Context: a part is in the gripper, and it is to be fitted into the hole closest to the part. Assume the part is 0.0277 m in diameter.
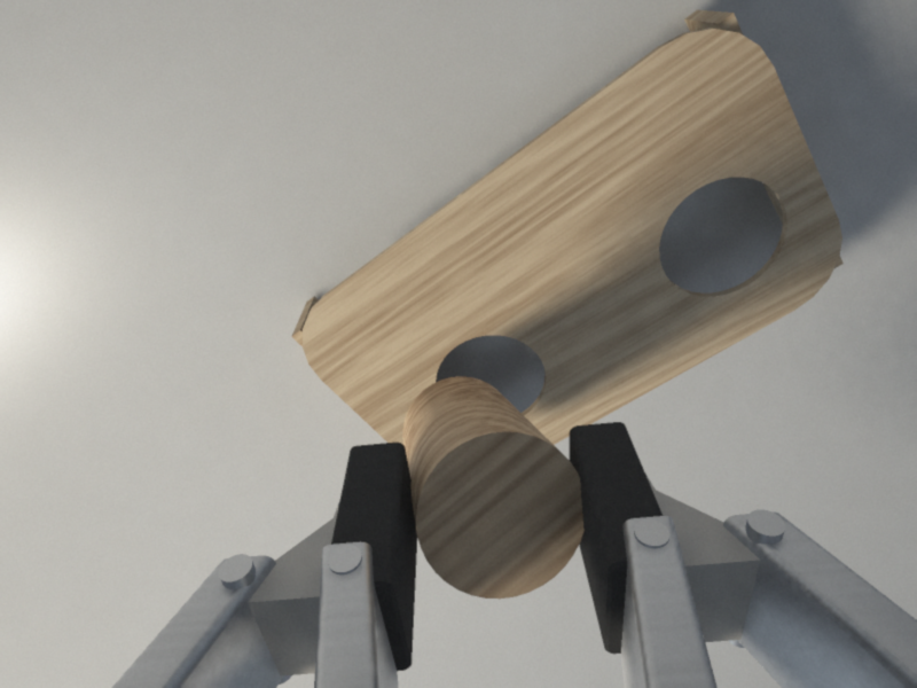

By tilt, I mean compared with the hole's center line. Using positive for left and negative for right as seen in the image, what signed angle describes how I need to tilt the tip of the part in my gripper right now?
-8°

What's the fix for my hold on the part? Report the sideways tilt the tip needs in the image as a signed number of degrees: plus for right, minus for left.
8°

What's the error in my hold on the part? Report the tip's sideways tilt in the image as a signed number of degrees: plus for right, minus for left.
-8°

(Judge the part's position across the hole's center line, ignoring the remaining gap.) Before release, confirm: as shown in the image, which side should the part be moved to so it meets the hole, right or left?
Right

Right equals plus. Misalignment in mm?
-8.7 mm

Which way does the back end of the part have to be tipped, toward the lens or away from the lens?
Away from the lens

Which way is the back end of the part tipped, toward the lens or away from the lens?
Toward the lens

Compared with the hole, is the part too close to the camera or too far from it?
Too far

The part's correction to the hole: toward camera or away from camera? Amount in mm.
Toward camera, 5.3 mm.
